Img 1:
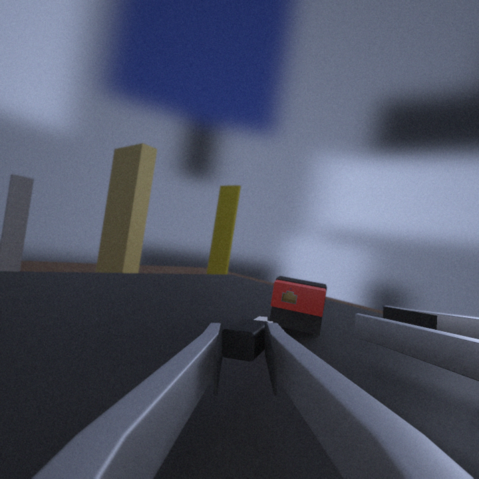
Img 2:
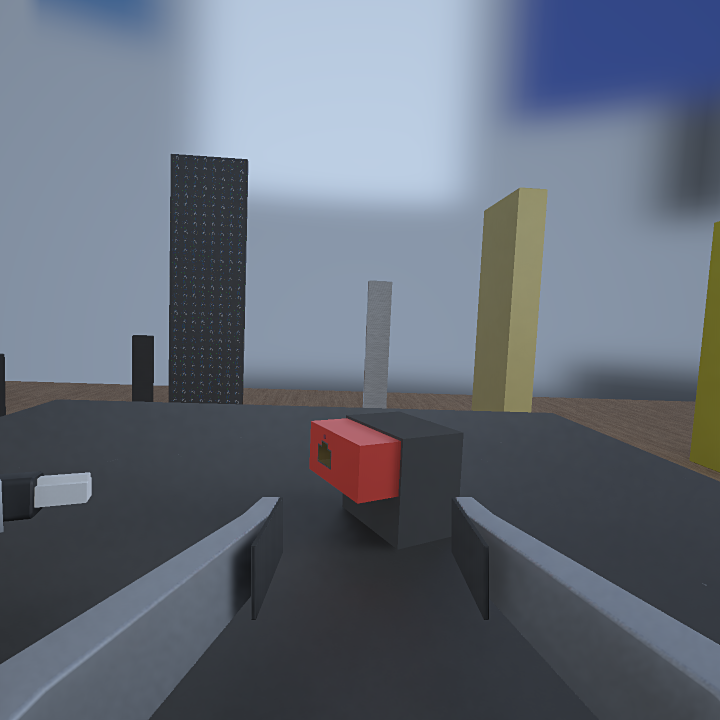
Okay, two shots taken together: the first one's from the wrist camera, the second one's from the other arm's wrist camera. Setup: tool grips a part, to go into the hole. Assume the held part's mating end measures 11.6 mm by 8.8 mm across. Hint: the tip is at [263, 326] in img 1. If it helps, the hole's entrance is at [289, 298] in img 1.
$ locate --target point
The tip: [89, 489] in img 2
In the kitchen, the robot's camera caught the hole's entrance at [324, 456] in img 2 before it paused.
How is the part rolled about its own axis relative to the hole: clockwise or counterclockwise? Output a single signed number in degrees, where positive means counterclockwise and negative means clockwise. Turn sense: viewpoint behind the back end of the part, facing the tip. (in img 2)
+9
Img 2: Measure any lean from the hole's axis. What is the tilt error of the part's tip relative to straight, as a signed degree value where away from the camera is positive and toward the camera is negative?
-7°
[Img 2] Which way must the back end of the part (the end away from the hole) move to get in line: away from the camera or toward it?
Toward it
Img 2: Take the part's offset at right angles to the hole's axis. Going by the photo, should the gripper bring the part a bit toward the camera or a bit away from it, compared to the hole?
A bit toward the camera, 7.5 mm.
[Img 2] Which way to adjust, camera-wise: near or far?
Near.
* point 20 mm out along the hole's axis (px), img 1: [286, 302]
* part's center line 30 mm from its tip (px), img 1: [244, 339]
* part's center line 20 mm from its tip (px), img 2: [20, 495]
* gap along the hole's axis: 86.9 mm
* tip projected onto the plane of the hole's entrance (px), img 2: [317, 461]
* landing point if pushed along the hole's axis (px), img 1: [281, 301]
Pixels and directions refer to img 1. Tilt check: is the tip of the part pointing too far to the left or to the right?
right
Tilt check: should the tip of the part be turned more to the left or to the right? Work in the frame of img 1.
left
